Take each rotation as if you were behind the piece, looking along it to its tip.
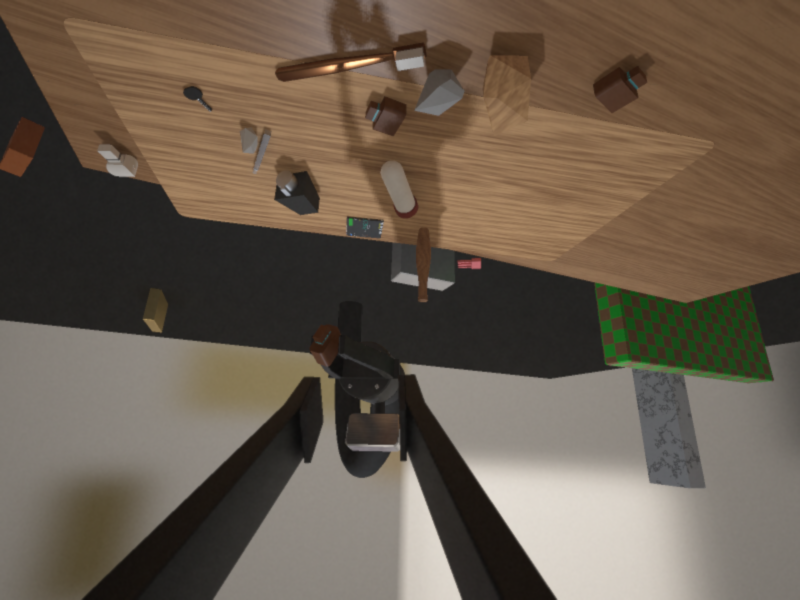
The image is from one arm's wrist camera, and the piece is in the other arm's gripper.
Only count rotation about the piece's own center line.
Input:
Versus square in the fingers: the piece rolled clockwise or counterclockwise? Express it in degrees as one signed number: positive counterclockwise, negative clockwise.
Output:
19
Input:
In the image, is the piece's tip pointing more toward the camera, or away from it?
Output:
toward
